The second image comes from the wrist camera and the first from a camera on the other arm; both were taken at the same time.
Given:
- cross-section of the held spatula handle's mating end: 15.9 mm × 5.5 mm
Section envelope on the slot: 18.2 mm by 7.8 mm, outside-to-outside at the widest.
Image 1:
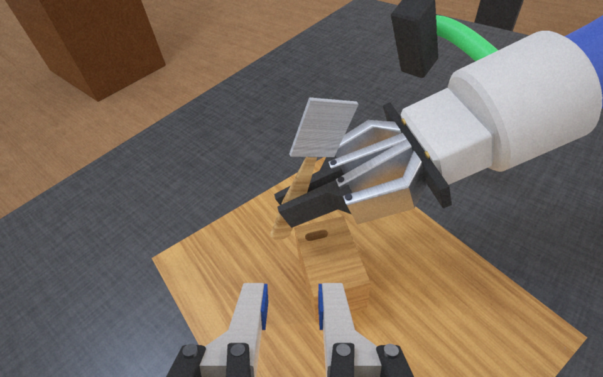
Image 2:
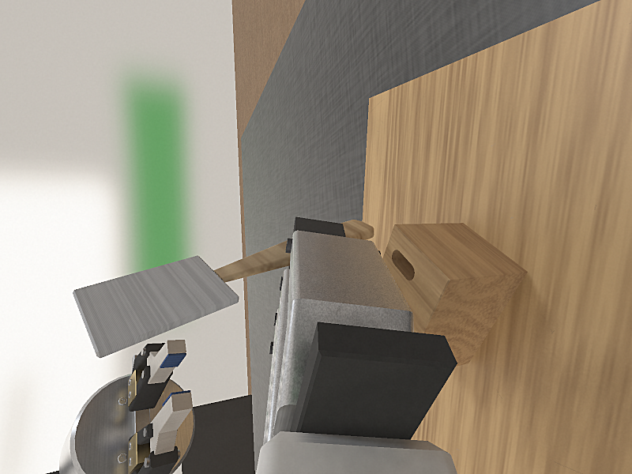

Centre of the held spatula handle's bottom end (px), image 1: (278, 237)
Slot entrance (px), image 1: (316, 235)
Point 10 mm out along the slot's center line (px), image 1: (316, 227)
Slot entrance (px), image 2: (402, 264)
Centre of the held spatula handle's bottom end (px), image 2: (367, 226)
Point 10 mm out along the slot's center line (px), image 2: (384, 266)
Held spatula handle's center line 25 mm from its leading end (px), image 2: (332, 238)
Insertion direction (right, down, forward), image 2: [0.92, -0.03, 0.38]
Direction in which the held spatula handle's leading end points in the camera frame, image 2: [0.74, -0.23, 0.64]
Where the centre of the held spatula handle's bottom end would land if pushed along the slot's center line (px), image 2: (374, 226)
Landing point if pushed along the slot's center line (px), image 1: (279, 241)
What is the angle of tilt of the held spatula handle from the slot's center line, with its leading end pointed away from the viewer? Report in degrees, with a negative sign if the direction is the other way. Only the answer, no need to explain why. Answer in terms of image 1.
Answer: -2
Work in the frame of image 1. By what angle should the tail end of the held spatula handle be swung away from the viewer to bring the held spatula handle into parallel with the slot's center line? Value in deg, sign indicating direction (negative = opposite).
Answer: -2
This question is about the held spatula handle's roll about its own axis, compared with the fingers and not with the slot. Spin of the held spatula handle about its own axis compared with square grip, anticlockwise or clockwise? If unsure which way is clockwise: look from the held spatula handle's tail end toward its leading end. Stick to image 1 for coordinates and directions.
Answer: Anticlockwise
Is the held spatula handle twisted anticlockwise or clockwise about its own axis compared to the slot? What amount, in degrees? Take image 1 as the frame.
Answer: Anticlockwise, 6 deg
